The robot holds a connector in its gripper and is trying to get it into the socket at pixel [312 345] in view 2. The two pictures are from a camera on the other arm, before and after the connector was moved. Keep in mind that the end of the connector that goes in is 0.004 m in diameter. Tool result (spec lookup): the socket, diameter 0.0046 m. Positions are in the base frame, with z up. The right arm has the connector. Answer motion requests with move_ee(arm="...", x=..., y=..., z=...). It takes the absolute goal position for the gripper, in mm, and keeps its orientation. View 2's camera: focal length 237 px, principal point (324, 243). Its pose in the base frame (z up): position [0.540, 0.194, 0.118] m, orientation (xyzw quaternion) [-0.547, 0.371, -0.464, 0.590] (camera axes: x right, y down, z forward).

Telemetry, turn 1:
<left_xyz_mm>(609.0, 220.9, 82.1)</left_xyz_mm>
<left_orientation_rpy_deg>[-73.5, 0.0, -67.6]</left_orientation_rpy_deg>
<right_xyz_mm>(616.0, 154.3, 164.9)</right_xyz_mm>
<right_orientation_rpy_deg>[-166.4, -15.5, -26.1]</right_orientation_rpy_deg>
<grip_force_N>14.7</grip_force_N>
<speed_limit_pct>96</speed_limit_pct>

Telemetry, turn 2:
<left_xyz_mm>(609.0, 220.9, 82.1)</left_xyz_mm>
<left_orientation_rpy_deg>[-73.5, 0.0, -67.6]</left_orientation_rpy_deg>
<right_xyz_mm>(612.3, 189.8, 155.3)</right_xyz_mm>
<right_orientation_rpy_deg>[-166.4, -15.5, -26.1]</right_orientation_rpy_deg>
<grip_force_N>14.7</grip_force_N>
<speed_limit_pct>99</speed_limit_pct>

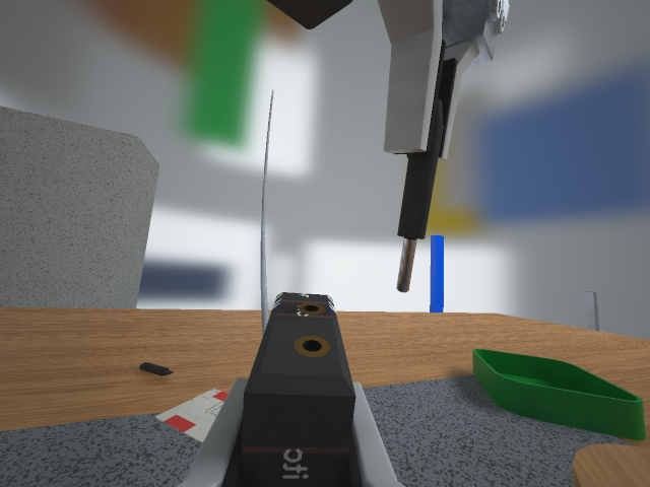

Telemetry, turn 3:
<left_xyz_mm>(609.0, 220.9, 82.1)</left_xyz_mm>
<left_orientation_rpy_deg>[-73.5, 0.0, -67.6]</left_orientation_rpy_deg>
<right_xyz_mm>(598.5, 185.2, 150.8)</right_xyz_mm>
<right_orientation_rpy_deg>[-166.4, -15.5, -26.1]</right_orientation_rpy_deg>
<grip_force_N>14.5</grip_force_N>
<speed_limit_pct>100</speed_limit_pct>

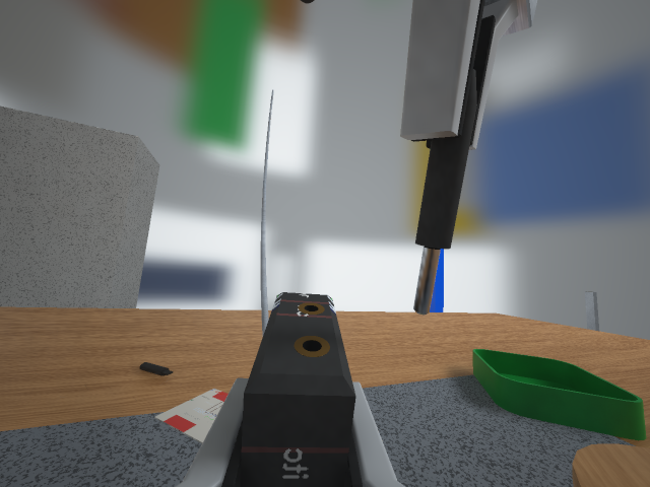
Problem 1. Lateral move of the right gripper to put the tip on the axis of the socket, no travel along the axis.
move_ee(arm="right", x=582.7, y=209.2, z=149.1)
